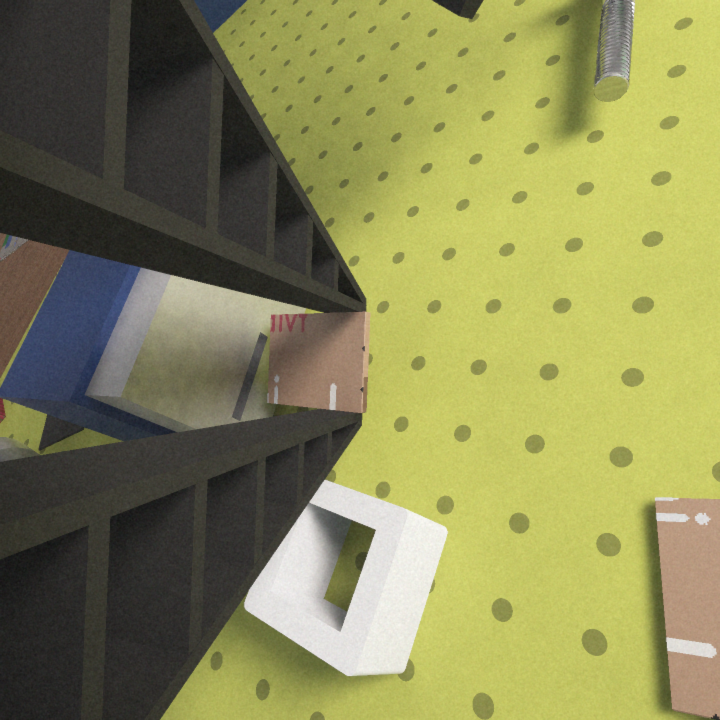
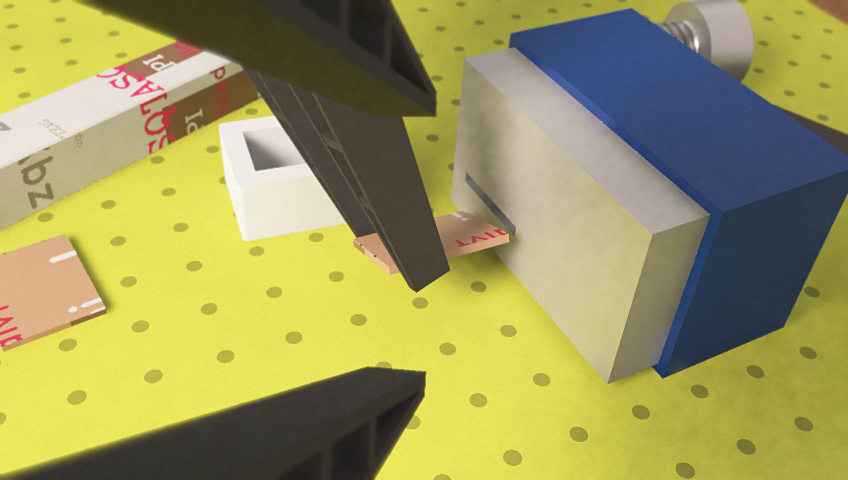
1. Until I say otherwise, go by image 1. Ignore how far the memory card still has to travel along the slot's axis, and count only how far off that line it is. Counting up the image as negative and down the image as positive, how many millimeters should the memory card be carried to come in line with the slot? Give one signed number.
+4.6 mm
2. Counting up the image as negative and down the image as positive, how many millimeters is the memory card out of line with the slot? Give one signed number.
-4.6 mm
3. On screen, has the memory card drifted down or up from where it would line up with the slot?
Up
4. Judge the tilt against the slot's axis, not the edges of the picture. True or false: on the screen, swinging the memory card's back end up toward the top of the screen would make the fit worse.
False
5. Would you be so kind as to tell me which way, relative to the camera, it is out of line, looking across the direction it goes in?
Away from the camera
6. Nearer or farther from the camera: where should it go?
nearer
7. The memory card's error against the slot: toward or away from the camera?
Away
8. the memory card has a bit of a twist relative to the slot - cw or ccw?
ccw
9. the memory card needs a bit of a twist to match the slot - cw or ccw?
cw
